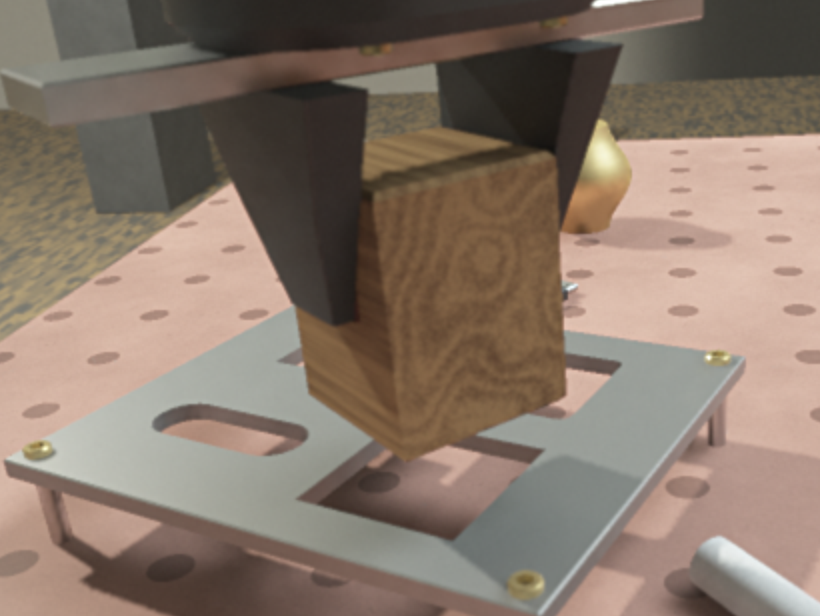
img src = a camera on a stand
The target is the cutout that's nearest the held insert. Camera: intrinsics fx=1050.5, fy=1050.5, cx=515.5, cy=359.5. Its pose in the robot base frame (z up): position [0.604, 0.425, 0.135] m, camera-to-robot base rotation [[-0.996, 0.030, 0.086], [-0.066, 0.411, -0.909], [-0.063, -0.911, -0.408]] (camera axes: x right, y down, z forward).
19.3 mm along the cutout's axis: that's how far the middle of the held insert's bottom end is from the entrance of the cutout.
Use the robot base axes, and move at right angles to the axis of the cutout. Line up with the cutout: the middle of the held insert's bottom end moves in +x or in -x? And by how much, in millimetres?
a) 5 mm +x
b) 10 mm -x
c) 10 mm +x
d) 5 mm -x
a

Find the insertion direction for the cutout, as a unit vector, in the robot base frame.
[0.00, 0.00, -1.00]

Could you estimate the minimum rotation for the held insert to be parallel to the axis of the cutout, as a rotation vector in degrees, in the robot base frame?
[0, 0, 0]

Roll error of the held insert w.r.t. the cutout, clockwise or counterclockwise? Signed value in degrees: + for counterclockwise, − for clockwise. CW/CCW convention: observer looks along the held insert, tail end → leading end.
-24.3

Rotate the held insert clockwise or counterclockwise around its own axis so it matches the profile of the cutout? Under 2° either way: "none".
counterclockwise

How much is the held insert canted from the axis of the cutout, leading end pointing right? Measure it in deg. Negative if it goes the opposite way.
0.0

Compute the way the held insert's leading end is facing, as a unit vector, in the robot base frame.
[0.00, 0.00, -1.00]

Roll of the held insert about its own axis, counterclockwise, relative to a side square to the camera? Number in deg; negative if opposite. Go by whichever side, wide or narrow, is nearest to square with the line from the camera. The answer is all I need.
30.5

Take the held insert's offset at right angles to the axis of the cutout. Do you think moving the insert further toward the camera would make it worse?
Yes
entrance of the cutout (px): (423, 473)
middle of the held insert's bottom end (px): (436, 400)
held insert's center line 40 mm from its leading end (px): (415, 207)
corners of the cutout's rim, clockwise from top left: (294, 499), (400, 419), (545, 449), (453, 541)
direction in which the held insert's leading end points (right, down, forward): [0.06, 0.91, 0.41]
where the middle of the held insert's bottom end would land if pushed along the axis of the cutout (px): (444, 483)
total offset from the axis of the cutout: 6 mm
